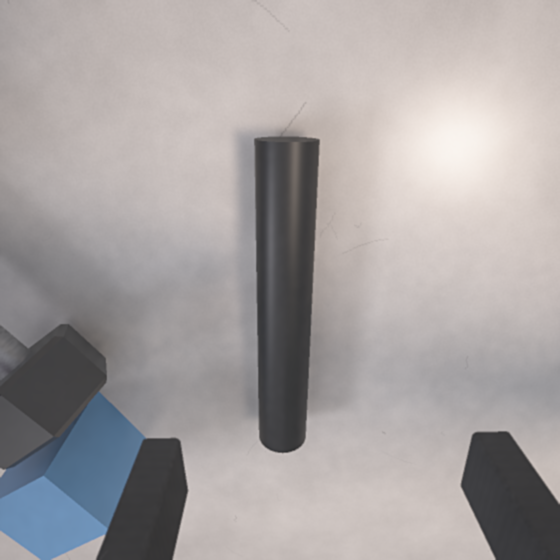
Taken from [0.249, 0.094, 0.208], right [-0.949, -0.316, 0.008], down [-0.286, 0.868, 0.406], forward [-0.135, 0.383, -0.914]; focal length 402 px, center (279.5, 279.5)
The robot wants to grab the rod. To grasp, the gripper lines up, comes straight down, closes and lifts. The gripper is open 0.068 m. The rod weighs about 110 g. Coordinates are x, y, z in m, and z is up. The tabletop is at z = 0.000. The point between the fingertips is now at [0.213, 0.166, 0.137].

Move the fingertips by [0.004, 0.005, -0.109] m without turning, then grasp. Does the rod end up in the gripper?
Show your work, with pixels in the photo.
Open fingertips: [220, 288] and [358, 285]
Their height above the table: 0.027 m
Way in: clear.
The fingers overlap it by 0.003 m from their tips.
They meet a corner or a slope.
That's too steep for friction to hold.
Answer: No.

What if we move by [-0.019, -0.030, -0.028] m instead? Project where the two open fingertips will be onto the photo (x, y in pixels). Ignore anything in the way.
[294, 326] and [532, 321]

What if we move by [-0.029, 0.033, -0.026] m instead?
[262, 487] and [460, 483]

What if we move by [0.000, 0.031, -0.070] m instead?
[202, 381] and [359, 378]

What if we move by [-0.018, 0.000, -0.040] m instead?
[260, 380] and [461, 376]

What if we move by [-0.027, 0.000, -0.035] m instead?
[287, 396] and [491, 391]

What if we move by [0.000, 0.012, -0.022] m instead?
[191, 431] and [414, 427]
